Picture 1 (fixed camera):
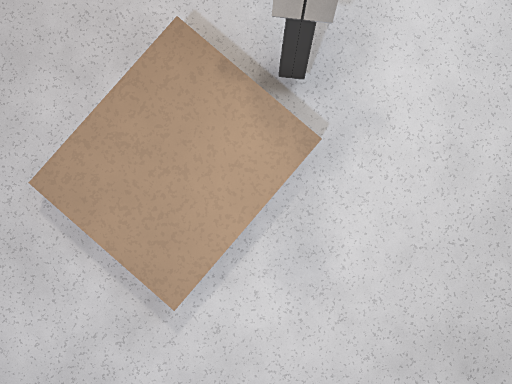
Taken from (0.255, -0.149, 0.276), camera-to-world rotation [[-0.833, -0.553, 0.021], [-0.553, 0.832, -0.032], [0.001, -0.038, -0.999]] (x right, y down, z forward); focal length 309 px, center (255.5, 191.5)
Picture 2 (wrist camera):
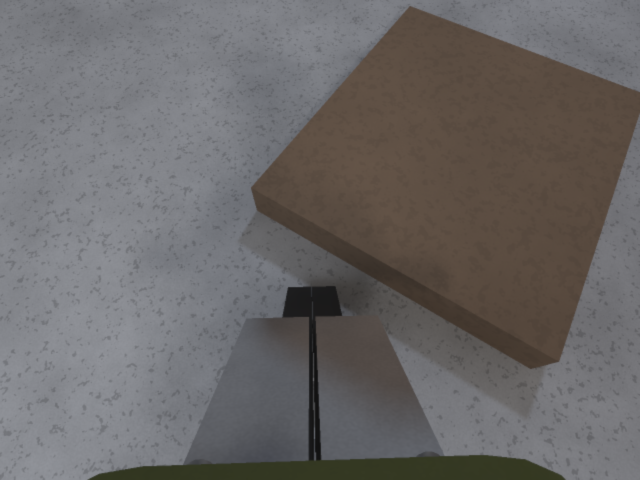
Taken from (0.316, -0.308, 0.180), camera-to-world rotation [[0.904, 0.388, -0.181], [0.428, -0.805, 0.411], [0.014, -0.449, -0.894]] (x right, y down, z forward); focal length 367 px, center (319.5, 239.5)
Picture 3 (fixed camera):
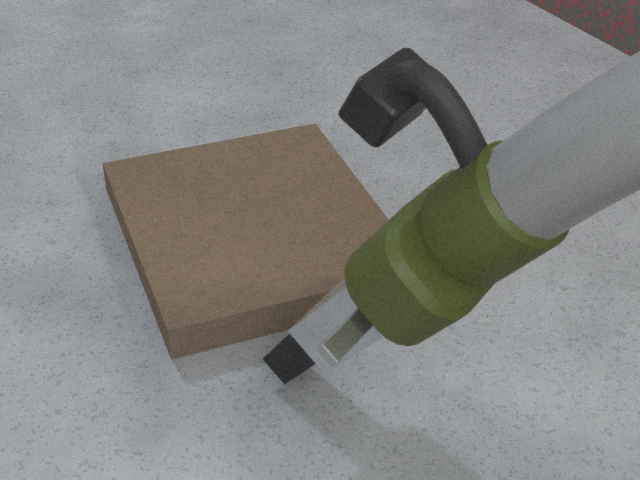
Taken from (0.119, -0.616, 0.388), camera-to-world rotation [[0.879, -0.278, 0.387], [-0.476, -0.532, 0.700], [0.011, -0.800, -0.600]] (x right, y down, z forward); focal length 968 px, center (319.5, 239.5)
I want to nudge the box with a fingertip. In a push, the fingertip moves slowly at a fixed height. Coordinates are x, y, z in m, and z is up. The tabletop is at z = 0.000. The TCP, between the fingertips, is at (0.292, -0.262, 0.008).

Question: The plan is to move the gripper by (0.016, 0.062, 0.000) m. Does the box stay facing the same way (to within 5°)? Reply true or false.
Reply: true

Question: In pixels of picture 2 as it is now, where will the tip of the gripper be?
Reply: (388, 217)
